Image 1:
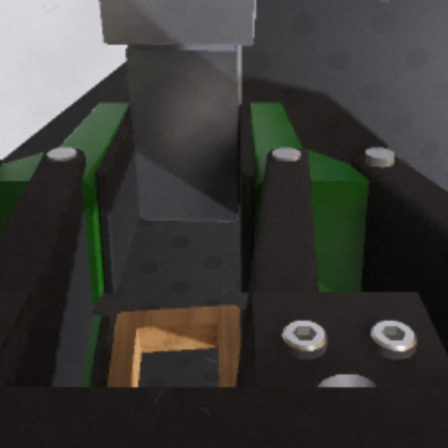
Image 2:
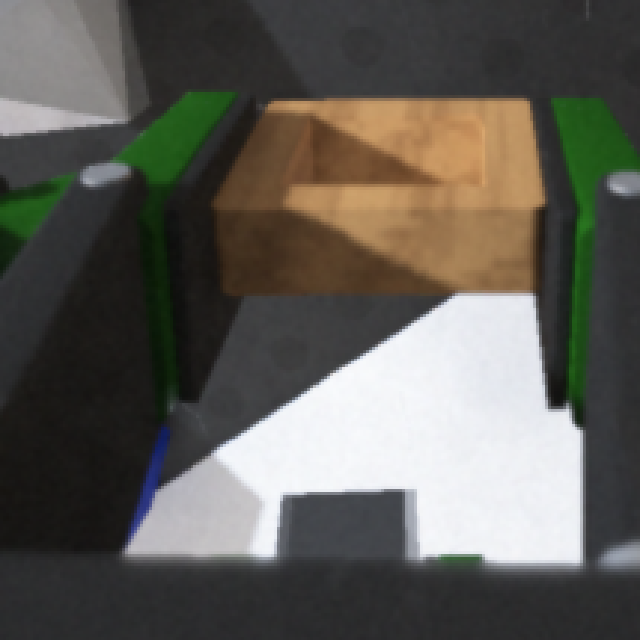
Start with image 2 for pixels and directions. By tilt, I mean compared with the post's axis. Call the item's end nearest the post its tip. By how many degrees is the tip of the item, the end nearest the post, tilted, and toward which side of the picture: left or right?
2° to the right

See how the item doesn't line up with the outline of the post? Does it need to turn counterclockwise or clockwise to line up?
counterclockwise

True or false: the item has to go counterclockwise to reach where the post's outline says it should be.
True.

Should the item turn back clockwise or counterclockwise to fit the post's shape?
counterclockwise

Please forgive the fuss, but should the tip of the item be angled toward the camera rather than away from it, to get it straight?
No

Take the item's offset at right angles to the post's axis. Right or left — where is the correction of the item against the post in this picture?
Left
